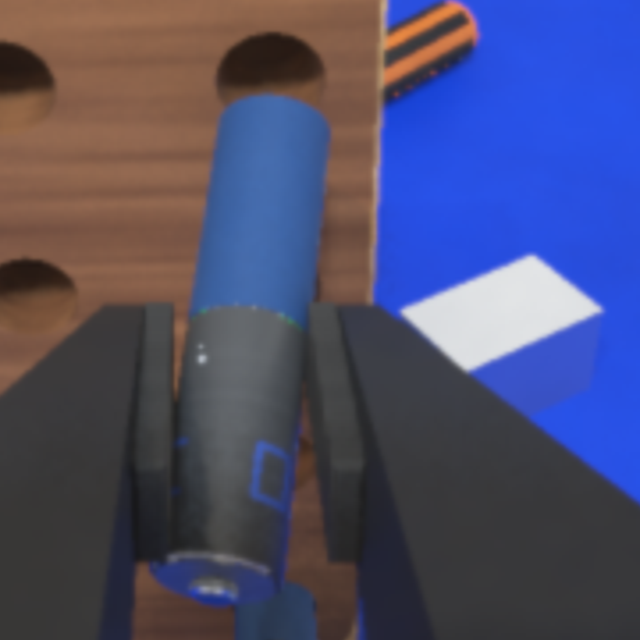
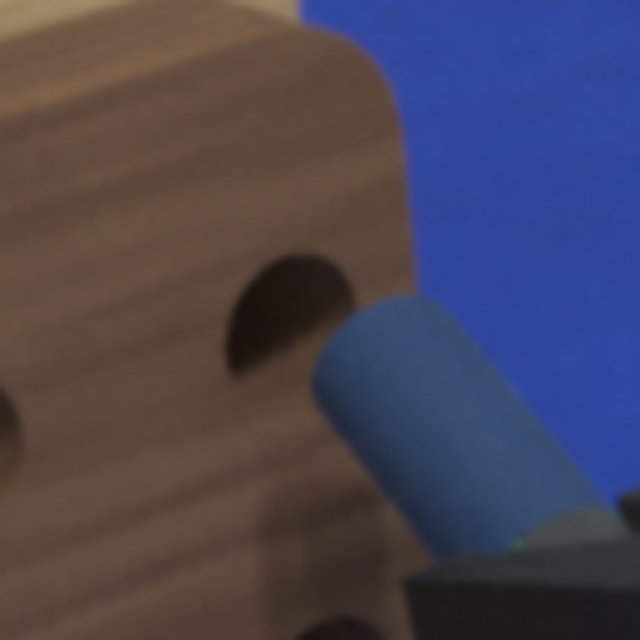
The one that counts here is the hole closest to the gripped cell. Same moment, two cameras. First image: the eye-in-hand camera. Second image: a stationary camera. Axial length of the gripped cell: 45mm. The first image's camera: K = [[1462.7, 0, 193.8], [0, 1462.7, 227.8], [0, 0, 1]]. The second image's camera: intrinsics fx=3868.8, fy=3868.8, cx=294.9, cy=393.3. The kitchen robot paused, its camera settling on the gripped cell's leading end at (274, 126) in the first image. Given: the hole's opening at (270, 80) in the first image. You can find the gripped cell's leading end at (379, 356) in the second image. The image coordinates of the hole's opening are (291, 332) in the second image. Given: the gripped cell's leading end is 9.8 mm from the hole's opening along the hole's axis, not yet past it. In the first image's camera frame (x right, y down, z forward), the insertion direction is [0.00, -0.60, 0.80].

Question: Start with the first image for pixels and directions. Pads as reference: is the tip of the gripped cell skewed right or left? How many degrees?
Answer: right, 8°
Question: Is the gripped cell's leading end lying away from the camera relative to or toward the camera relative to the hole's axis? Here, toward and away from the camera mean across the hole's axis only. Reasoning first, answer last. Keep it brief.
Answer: The first image: tip at (274, 126), hole at (270, 80)
The second image: tip at (379, 356), hole at (291, 332)
Let g be the gap along the axis, d the offset away from the first image's camera, and s the offset to the right in the first image
s ≈ 0.0 mm
In the first image it looks 4.3 mm out along the axis: 0.51 g + 0.86 d = 4.3
In the second image it looks -0.7 mm across the axis (down is positive): 0.78 d - 0.62 s = -0.7
Solving: g = 9.9 mm, d = -0.9 mm
So: toward
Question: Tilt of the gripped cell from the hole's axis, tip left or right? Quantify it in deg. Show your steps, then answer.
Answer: Tip at (274, 126)
30 mm back along its center line: (236, 418)
If it were straight, that would be at (289, 338)
The difference has a component of 60.9 px left
At about 12.59 px/mm, that's 60.9 / 12.59 = 4.8 mm
Its rear end leans asin(4.8 / 30) = 9° that way, so its tip points right
So: right, 9°
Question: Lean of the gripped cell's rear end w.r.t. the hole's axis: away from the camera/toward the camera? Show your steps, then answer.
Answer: If it were straight, the gripped cell would be seen about 33° from end-on
It's seen about 54° from end-on
Its rear end leans 54 - 33 = 21° away from the camera, so its tip points toward the camera
So: away
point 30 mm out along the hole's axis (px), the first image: (284, 268)
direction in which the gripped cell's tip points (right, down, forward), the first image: [0.13, -0.84, 0.53]
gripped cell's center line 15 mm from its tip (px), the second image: (496, 501)
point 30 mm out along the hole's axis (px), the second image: (583, 453)
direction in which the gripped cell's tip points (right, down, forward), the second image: [-0.47, -0.60, 0.65]
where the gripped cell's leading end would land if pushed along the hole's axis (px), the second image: (290, 320)
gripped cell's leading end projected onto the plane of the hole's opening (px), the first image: (270, 73)
